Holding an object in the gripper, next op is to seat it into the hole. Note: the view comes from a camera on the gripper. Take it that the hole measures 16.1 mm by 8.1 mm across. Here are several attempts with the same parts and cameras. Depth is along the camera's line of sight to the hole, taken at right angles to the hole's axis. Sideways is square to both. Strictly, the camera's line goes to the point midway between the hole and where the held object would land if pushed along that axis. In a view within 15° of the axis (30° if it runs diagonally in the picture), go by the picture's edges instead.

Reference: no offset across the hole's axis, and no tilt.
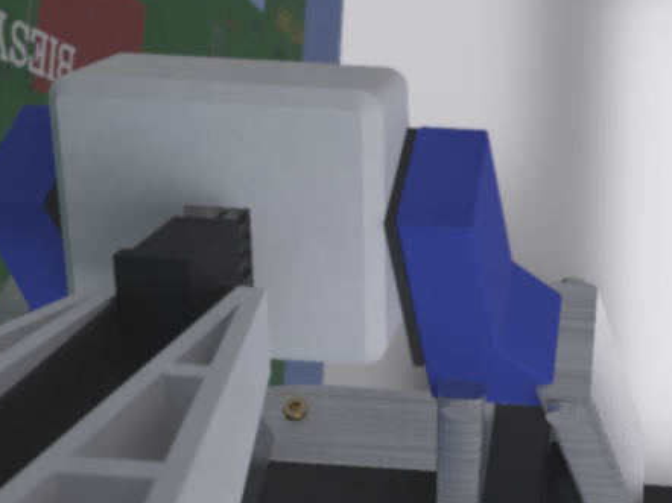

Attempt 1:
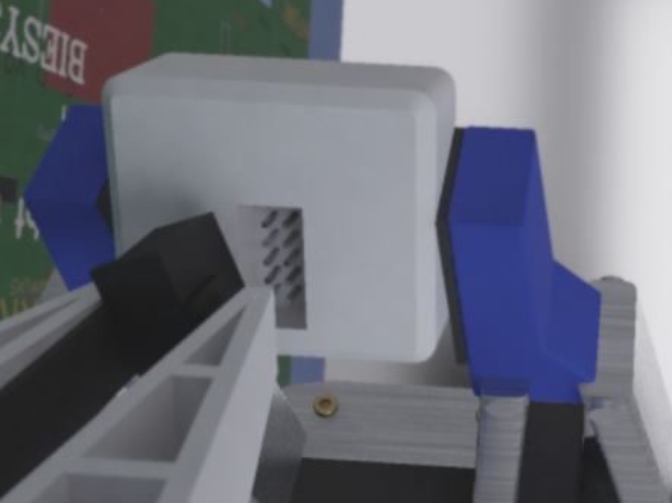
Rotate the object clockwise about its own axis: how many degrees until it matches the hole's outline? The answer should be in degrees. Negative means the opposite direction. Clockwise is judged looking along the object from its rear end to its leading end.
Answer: +20

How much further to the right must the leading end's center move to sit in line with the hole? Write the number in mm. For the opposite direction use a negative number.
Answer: +6.1

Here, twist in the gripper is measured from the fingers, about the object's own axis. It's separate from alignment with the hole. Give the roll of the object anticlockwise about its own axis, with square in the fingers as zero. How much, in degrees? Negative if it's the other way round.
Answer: +20

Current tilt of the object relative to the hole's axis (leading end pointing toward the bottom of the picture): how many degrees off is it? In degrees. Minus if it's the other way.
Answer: -1

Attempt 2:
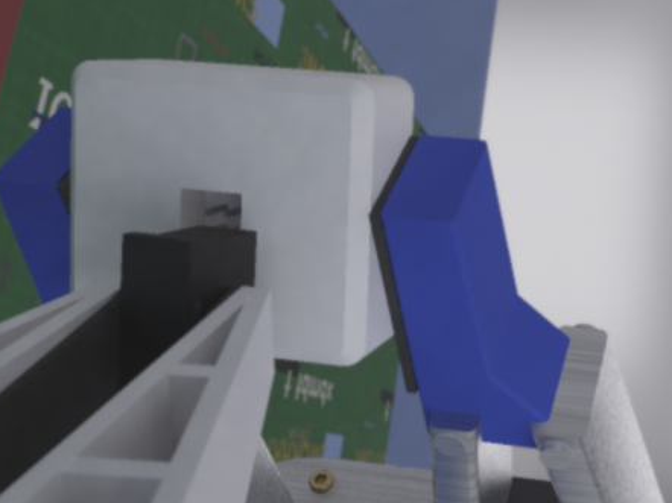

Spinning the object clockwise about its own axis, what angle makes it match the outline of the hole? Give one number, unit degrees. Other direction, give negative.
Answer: 0

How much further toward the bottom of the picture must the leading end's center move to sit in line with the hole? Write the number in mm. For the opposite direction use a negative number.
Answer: -4.9

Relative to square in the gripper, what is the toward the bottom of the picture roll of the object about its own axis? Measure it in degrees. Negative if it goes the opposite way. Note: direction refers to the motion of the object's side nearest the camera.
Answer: +1
